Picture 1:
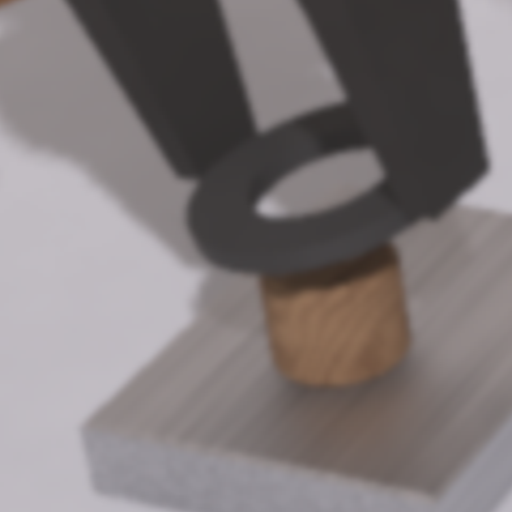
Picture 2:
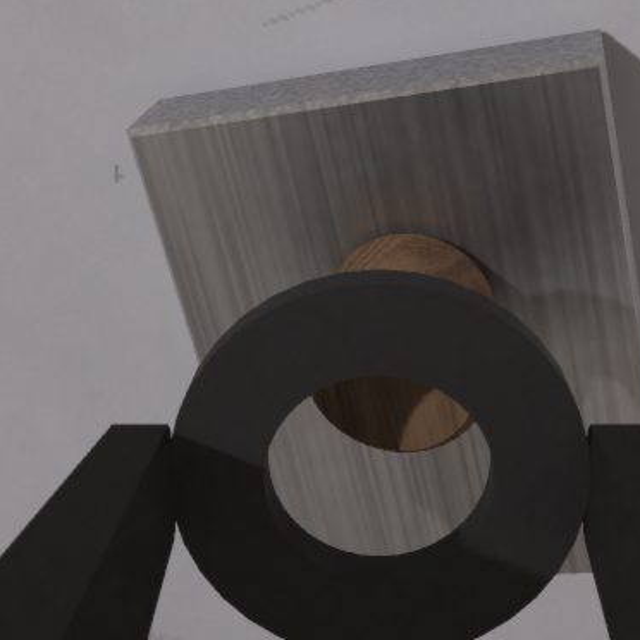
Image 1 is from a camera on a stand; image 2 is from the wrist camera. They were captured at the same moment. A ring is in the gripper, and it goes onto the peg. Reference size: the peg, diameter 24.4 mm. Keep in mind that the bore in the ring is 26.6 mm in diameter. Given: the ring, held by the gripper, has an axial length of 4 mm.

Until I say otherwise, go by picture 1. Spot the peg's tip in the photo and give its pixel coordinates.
(327, 257)
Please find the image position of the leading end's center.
(331, 193)
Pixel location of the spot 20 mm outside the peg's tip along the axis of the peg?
(311, 155)
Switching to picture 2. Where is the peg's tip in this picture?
(393, 382)
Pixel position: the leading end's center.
(379, 459)
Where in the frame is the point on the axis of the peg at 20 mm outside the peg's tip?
(366, 489)
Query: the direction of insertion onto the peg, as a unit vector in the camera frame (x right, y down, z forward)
[0.16, -0.34, 0.93]
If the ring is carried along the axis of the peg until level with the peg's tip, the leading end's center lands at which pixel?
(392, 402)
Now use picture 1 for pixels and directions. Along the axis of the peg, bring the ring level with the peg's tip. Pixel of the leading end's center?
(340, 248)
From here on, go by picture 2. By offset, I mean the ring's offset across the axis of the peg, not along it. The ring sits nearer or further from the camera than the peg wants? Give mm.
Further, 3 mm.
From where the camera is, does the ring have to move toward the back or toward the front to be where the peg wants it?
front
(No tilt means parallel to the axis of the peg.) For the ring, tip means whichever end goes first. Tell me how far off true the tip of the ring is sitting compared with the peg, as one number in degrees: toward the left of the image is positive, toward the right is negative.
7°
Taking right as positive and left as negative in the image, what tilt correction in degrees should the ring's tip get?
7°
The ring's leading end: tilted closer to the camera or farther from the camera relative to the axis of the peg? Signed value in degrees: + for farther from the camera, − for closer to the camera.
9
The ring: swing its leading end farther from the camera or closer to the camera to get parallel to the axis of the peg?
closer
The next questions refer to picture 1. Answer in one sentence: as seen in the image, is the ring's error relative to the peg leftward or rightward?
Its error is rightward.
